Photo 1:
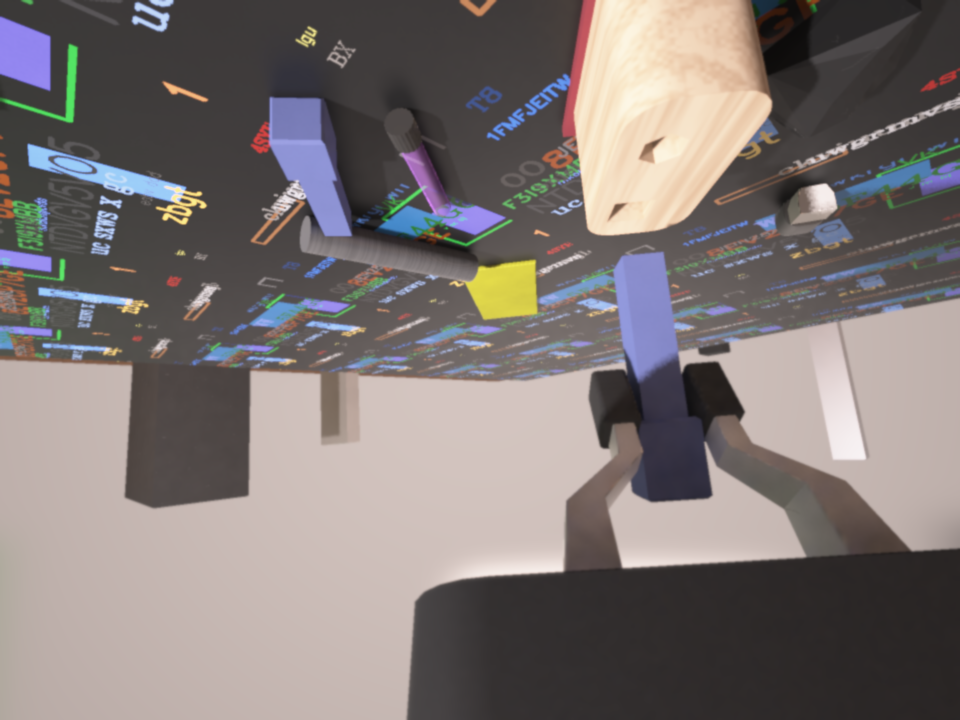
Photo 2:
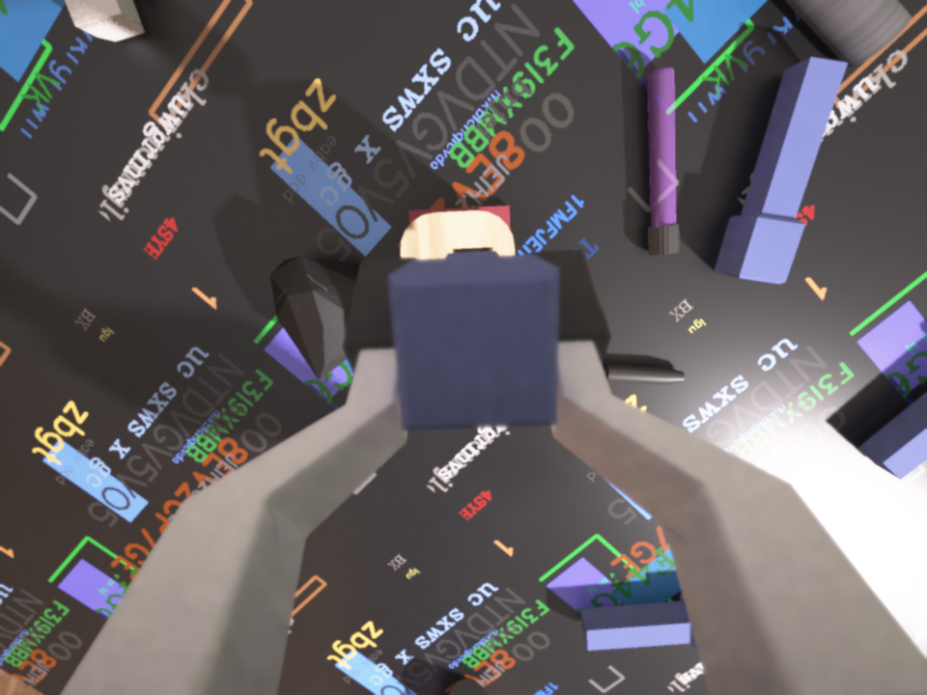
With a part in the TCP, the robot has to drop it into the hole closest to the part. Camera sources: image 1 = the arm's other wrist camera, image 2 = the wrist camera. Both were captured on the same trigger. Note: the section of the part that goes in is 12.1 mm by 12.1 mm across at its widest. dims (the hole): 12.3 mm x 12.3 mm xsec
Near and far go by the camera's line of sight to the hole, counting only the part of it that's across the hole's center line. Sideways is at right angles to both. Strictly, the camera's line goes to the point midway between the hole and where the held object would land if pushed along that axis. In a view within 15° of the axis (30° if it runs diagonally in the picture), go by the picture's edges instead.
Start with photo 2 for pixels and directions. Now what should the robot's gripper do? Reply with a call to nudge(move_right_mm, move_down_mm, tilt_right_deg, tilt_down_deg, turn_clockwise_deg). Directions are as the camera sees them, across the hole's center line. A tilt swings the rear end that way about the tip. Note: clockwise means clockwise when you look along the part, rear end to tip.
nudge(0.0, 0.0, 0, 0, 0)
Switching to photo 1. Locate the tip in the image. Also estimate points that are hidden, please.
(637, 261)
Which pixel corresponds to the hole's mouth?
(630, 211)
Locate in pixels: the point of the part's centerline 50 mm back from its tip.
(659, 422)
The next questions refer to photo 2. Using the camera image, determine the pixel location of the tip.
(472, 275)
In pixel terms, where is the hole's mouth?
(472, 269)
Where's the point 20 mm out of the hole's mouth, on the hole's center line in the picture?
(472, 277)
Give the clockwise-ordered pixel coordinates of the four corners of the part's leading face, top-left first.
(448, 252), (495, 250), (496, 297), (450, 299)
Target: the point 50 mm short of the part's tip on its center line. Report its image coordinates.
(474, 314)
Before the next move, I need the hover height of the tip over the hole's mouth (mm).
16.8 mm
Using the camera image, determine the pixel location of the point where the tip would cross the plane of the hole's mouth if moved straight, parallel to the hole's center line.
(472, 269)
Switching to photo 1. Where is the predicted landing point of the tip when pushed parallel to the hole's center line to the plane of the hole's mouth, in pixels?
(630, 211)
